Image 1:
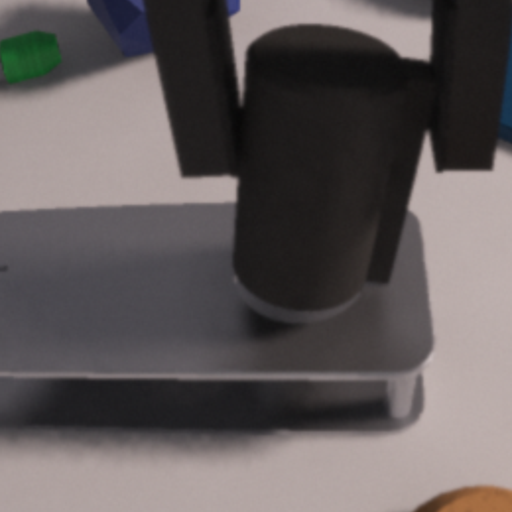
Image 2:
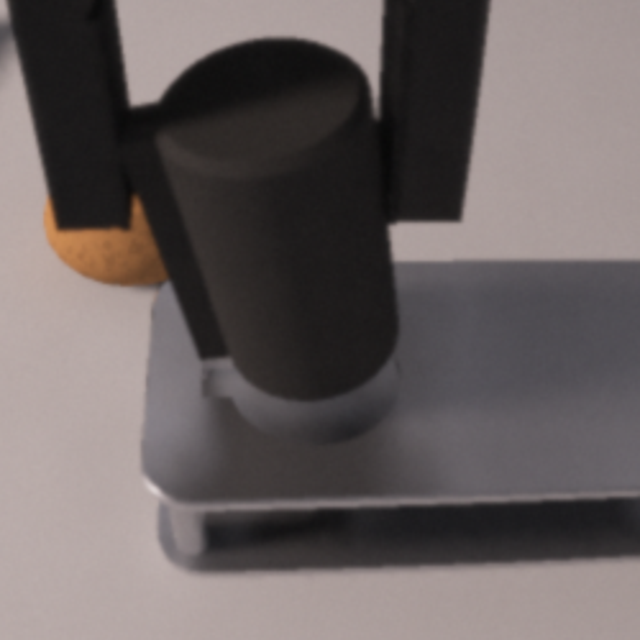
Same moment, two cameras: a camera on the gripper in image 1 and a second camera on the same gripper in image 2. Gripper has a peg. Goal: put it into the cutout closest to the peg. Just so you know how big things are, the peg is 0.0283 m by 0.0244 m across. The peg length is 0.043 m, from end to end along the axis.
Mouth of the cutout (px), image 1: x=300, y=273
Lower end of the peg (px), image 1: x=299, y=268
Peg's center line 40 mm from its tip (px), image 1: x=326, y=69
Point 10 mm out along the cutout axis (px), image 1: x=298, y=234
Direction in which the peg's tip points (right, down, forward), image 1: [-0.07, 0.66, 0.75]
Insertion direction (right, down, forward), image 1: [0.07, 0.61, 0.79]
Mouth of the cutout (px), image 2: x=315, y=375
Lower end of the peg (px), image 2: x=313, y=334
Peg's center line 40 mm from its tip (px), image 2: x=263, y=114
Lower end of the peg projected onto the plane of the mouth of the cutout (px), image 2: x=313, y=357
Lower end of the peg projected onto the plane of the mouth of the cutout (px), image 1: x=300, y=286
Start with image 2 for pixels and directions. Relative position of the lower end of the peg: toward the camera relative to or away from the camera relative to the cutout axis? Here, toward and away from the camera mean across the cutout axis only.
Away
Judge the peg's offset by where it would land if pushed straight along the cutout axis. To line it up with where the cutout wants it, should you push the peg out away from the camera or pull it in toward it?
Pull in
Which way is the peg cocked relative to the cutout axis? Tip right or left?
Right
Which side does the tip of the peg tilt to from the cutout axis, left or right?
Right
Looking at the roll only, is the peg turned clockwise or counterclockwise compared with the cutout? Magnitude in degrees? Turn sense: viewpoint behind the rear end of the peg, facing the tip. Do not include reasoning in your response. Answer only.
0°
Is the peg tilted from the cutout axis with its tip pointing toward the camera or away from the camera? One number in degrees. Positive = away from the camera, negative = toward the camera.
5
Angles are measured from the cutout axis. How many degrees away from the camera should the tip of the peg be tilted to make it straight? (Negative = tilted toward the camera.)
-5°
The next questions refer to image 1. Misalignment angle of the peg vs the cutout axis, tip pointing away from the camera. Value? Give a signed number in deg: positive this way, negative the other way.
-4
